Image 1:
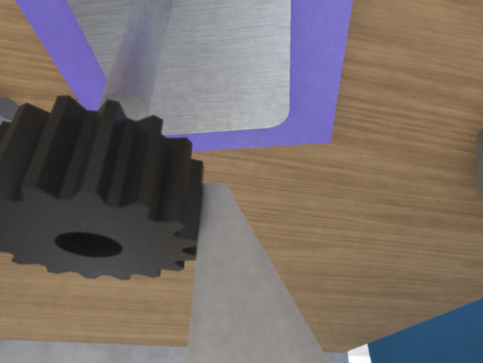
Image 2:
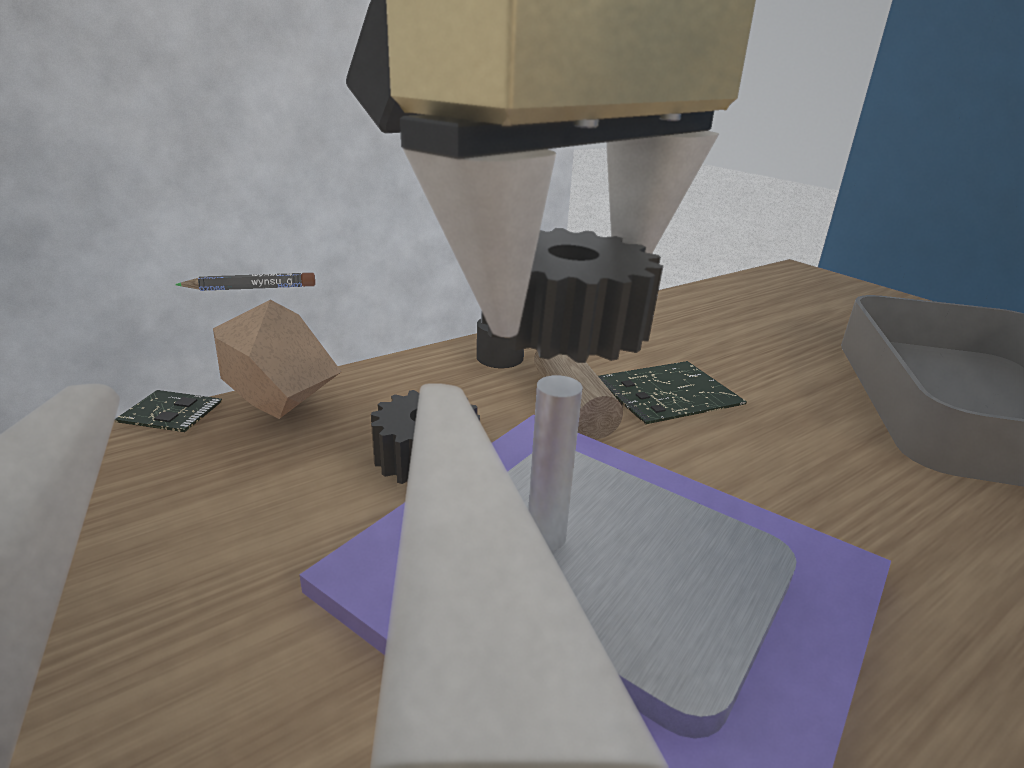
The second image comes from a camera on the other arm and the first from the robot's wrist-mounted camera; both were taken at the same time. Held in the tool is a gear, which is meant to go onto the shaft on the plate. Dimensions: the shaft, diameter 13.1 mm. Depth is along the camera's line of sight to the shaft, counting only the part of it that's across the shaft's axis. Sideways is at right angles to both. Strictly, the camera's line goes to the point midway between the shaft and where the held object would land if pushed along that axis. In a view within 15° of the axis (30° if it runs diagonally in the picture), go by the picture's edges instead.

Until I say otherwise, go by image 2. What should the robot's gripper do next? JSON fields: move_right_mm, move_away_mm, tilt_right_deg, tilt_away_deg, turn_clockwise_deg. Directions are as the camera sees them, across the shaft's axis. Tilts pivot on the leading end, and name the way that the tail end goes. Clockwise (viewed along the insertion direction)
{"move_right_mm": 0.1, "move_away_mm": -0.1, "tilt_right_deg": -2, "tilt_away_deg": 1, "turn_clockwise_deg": 0}
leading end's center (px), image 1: (108, 167)
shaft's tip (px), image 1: (124, 111)
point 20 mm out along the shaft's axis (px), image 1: (108, 170)
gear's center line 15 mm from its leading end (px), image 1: (94, 223)
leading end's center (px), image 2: (564, 324)
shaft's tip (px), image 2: (559, 385)
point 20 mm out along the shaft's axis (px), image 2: (565, 321)
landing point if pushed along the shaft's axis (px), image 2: (559, 385)
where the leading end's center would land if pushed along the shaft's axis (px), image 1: (124, 111)
